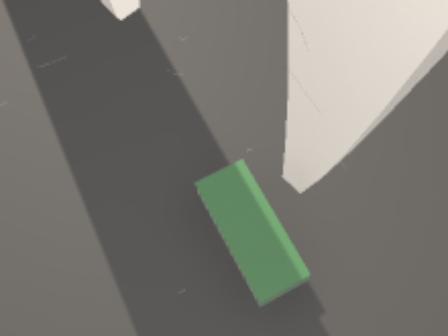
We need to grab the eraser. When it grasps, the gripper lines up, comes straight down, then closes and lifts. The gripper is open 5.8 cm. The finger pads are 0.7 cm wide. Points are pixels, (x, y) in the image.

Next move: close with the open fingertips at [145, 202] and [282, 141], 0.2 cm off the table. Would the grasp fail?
Yes.
